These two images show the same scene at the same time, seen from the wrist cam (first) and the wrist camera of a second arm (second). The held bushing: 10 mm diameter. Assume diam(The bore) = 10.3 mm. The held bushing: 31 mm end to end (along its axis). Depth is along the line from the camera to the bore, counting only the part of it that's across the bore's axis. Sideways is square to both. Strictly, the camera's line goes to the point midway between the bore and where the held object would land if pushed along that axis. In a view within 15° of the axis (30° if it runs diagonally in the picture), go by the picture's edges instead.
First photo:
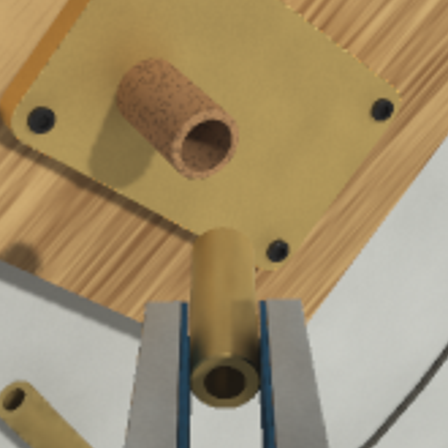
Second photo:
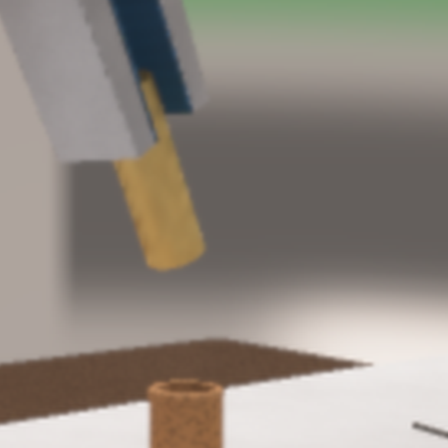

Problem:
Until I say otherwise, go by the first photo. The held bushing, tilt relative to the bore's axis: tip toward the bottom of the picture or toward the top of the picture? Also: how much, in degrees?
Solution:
up, 22°
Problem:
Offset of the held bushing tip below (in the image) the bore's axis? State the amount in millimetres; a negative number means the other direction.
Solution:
10.9
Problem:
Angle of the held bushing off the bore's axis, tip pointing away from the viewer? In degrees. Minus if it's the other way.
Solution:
18
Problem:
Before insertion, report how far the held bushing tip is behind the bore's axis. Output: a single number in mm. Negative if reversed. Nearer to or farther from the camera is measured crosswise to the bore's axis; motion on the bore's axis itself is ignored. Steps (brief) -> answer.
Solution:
The first photo: tip at (222, 253), bore at (206, 145)
The second photo: tip at (175, 253), bore at (187, 387)
Let g be the gap along the axis, d the offset away from the first photo's camera, and s the offset downward in the first photo
s ≈ 10.9 mm
In the first photo it looks 13.5 mm out along the axis: 0.64 g + 0.76 d - 0.03 s = 13.5
In the second photo it looks 22.2 mm out along the axis: 0.98 g + 0.01 d - 0.19 s = 22.2
Solving: g = 24.8 mm, d = -2.7 mm
Answer: -2.7
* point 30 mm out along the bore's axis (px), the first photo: (295, 229)
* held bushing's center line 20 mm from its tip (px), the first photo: (224, 331)
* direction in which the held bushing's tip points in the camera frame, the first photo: [0.00, -0.50, 0.86]
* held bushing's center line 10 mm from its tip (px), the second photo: (158, 201)
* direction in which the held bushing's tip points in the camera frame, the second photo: [0.30, 0.76, 0.57]
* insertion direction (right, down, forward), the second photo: [0.00, 0.97, 0.25]
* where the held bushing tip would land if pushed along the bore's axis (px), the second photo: (173, 399)
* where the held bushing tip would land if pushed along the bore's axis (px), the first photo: (154, 181)
